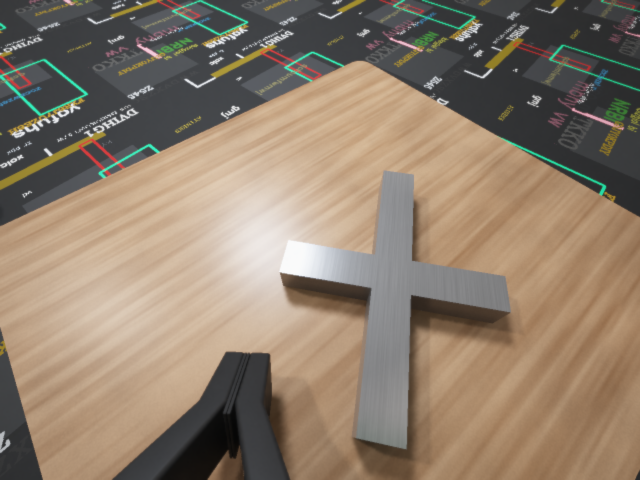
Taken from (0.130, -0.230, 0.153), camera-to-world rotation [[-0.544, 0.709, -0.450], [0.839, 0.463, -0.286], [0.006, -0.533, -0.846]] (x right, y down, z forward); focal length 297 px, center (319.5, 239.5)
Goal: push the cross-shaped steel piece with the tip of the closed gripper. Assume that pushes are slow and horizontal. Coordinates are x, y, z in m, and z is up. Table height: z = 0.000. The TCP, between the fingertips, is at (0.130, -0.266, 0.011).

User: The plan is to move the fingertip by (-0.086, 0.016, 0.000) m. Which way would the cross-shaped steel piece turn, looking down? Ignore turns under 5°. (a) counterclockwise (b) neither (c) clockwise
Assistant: c
